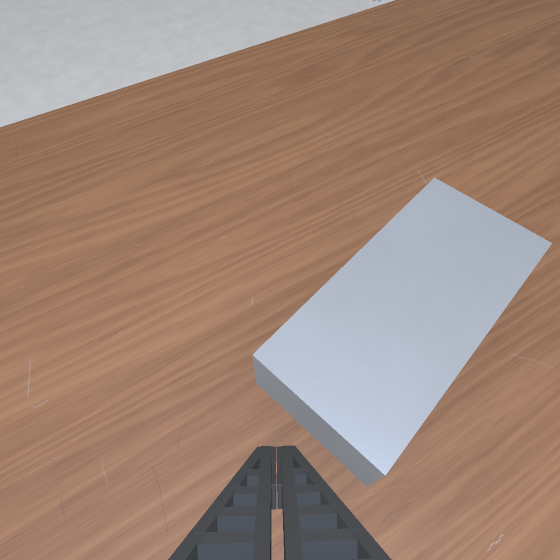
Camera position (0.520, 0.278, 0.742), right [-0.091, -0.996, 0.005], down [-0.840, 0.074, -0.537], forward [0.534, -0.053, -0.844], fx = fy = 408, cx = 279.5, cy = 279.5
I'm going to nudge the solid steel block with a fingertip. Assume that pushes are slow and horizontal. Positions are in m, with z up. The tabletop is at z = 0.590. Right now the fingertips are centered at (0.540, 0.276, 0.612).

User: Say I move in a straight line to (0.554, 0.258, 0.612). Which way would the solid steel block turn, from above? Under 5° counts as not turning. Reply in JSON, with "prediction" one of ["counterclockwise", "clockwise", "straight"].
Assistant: {"prediction": "straight"}

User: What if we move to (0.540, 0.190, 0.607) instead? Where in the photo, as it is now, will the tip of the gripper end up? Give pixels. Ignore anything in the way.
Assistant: (547, 433)

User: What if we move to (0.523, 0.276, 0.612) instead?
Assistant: (281, 525)

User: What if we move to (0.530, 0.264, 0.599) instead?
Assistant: (319, 497)
